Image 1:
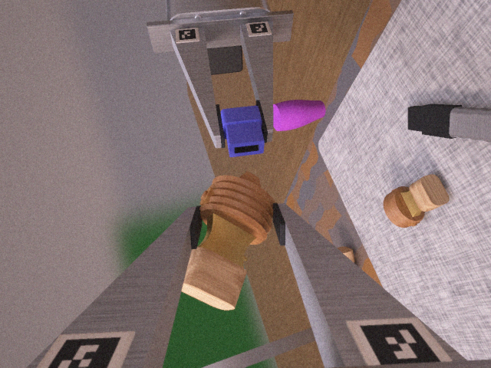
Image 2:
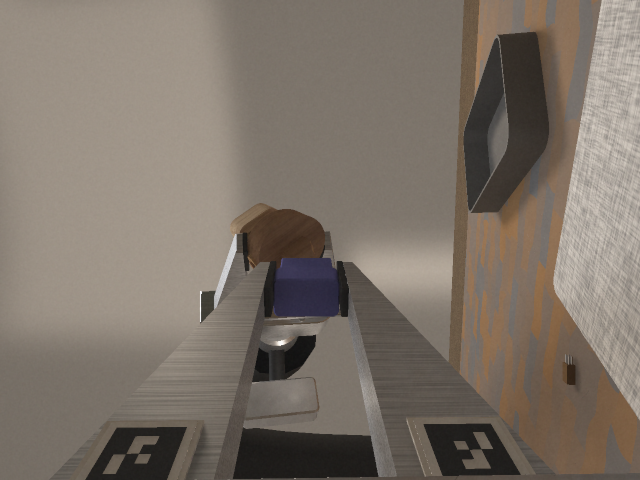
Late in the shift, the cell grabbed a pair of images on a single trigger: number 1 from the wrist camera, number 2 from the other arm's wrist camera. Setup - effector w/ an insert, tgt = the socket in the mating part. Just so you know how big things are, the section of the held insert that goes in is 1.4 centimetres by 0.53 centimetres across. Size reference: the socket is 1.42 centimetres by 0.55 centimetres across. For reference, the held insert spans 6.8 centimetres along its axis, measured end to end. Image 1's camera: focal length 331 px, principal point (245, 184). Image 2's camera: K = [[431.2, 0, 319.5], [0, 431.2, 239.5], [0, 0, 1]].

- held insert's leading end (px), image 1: (252, 175)
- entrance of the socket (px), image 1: (246, 149)
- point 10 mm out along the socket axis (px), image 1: (249, 162)
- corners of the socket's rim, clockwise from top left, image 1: (234, 147), (259, 144), (258, 150), (234, 153)
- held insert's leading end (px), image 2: (306, 256)
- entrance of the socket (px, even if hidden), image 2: (306, 271)
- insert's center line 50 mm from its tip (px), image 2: (264, 231)
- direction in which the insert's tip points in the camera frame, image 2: [0.49, 0.24, -0.84]
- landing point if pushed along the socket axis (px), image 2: (306, 271)
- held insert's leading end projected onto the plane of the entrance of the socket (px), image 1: (246, 149)
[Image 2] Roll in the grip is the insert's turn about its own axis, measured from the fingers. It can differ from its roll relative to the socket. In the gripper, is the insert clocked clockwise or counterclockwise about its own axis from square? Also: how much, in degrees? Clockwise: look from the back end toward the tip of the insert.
clockwise, 29 degrees
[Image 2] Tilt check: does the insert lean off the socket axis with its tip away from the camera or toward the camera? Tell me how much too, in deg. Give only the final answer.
toward, 1 degree
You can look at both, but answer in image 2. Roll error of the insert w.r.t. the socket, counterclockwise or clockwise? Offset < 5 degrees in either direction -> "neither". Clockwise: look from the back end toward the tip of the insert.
clockwise
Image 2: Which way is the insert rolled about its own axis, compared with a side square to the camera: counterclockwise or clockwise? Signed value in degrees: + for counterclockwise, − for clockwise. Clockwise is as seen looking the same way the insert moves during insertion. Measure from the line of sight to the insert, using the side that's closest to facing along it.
26
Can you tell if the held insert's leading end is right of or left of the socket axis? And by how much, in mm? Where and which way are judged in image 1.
0.0 mm
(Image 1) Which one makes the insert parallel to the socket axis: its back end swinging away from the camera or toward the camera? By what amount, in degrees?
away, 5 degrees
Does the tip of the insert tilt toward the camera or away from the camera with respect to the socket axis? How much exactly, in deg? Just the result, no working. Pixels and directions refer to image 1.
away, 5 degrees
